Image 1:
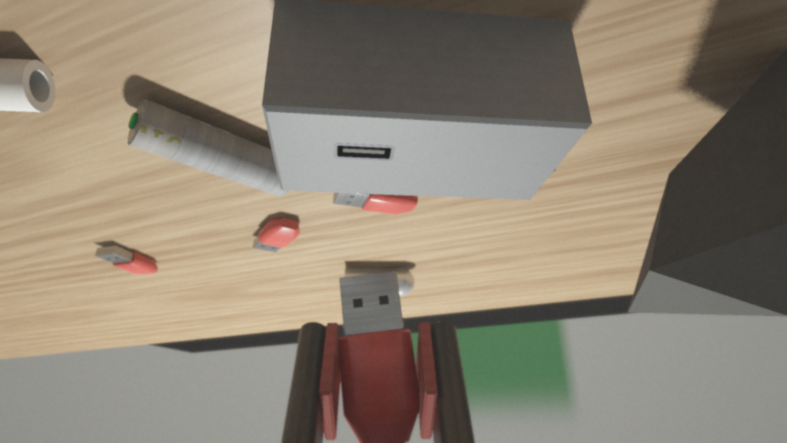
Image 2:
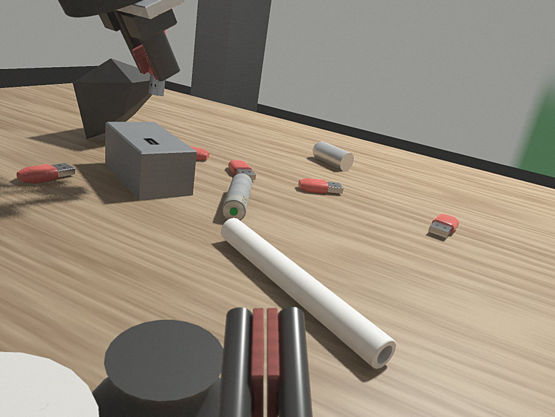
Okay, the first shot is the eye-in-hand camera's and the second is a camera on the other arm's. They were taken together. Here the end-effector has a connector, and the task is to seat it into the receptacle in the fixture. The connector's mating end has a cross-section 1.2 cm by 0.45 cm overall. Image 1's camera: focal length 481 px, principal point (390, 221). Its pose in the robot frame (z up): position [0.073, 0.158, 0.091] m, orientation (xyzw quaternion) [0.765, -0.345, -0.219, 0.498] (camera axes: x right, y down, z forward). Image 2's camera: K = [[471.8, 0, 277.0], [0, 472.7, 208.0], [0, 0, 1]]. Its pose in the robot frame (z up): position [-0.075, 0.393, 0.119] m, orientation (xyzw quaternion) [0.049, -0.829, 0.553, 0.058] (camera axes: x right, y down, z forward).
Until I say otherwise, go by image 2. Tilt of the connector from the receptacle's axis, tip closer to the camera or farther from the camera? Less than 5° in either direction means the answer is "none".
closer
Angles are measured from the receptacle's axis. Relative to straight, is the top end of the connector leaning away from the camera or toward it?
It leans 8 degrees away from the camera.
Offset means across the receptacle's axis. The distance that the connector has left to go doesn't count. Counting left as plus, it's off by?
-1 mm
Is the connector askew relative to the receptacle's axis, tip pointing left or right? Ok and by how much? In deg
2° left
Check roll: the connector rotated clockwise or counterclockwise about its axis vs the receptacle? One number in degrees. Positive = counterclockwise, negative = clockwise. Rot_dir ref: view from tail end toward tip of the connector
+5
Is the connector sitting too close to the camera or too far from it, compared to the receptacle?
Too far
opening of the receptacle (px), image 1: (364, 152)
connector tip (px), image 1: (368, 276)
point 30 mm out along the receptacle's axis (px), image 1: (362, 276)
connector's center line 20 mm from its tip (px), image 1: (378, 375)
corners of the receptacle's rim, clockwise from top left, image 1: (337, 145), (391, 147), (389, 159), (337, 156)
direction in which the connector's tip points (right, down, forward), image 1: [-0.12, -0.94, 0.32]
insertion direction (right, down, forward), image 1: [-0.01, -0.91, 0.41]
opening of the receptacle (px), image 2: (151, 141)
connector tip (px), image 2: (155, 94)
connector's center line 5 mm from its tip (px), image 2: (156, 86)
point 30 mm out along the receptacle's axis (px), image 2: (153, 94)
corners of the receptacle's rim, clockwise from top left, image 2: (144, 138), (151, 138), (158, 144), (151, 144)
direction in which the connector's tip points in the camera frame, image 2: [-0.15, 0.96, 0.24]
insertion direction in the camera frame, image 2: [-0.15, 0.91, 0.38]
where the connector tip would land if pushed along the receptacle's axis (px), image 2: (153, 140)
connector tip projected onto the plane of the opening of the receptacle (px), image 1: (369, 157)
